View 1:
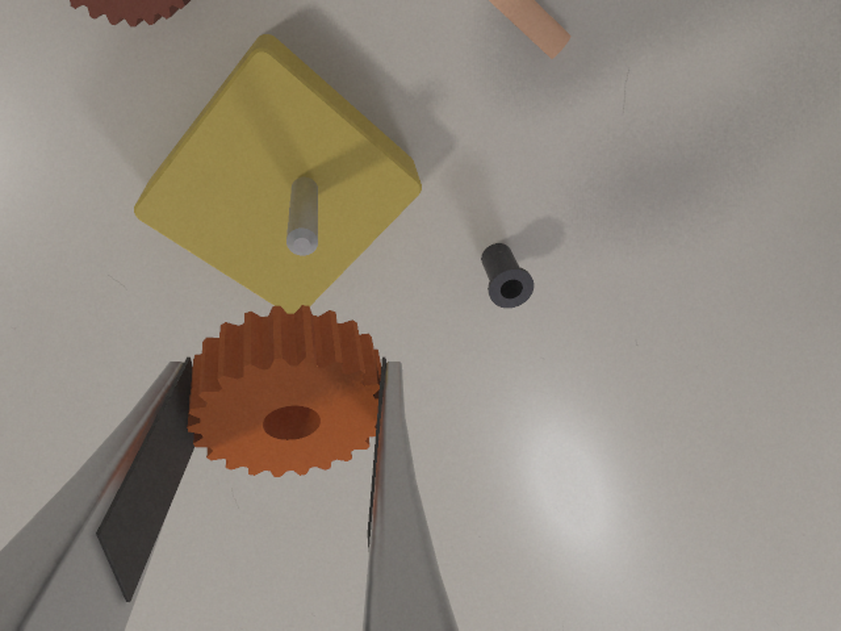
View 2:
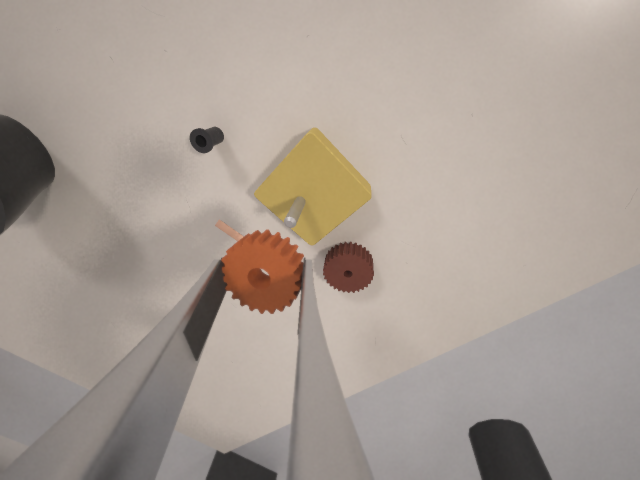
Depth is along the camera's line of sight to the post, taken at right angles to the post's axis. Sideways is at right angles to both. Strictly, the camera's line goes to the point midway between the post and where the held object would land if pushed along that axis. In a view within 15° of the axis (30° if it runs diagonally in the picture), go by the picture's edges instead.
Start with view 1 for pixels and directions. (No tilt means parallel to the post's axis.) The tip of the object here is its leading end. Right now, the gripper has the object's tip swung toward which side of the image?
Left
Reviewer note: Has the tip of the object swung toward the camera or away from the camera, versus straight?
The tip has swung 9° toward the camera.
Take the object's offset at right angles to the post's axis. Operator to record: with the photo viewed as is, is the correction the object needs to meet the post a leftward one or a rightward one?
Rightward
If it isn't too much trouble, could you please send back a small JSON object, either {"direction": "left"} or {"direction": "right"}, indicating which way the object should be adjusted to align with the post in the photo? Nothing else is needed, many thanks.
{"direction": "right"}
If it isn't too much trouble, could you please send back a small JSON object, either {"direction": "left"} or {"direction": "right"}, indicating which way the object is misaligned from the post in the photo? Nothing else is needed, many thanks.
{"direction": "left"}
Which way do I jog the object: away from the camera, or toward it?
toward
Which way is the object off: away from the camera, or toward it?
away
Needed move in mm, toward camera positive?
2.9 mm
